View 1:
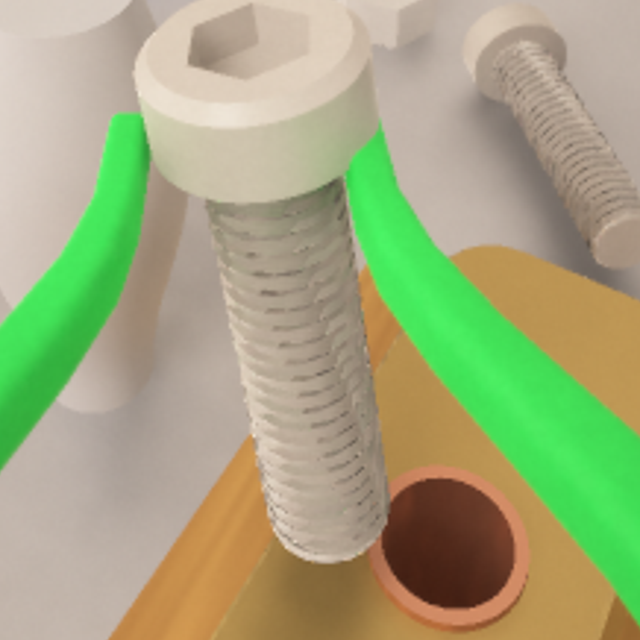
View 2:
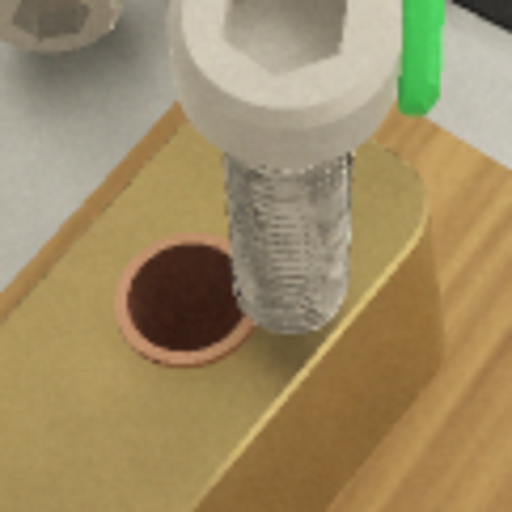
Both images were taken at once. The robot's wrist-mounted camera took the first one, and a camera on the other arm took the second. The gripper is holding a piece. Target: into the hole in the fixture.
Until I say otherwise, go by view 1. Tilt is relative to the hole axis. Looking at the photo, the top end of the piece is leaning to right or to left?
left
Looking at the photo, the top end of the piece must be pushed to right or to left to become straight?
right
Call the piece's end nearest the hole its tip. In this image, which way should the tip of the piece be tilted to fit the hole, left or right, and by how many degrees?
Left, 8 degrees
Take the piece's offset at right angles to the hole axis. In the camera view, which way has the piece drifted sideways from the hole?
To the left
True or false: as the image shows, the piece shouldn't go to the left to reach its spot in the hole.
True
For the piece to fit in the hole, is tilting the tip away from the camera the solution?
Yes
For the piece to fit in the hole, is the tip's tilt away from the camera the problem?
No
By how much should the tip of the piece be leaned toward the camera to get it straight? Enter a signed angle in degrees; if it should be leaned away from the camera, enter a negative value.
-3°
